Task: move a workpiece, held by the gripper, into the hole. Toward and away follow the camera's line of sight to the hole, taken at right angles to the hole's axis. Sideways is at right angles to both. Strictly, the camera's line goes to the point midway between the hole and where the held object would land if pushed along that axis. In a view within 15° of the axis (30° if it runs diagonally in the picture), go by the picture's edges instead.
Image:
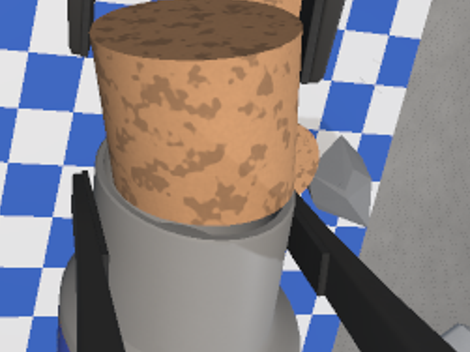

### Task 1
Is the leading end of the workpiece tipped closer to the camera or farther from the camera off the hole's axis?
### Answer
closer

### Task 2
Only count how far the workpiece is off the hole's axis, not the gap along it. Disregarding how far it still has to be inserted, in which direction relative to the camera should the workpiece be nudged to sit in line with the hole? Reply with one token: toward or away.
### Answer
away

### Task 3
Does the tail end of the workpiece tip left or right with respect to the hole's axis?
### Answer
left

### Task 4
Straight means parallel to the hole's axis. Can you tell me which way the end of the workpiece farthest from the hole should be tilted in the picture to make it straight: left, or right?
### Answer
Right
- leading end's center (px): [199, 174]
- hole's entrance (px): [191, 169]
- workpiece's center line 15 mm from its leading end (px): [194, 93]
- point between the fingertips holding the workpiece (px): [189, 58]
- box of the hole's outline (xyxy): [103, 119, 286, 234]
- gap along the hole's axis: 4.8 mm
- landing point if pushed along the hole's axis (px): [197, 196]
